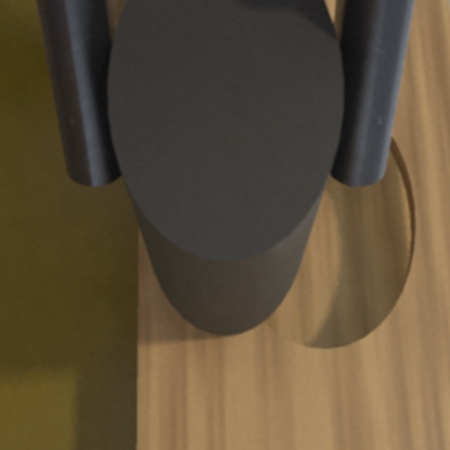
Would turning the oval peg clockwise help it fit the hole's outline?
No.
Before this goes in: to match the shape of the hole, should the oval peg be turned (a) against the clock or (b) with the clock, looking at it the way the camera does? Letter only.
a
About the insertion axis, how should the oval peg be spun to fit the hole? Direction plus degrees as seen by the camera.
CCW 2°
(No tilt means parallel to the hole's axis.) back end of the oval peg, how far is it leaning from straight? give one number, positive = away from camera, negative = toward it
-4°
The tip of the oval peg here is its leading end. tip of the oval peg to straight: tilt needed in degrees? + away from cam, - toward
-4°
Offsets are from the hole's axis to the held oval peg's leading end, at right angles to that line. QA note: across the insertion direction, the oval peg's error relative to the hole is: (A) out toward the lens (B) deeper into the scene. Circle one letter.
A
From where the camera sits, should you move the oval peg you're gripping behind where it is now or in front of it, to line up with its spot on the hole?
Behind
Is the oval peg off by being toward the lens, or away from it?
Toward the lens, 2.9 mm.
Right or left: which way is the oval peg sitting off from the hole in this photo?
left
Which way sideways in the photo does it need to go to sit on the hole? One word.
right
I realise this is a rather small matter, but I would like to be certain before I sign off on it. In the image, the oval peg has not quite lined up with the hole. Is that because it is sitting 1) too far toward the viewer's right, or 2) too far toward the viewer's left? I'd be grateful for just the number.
2
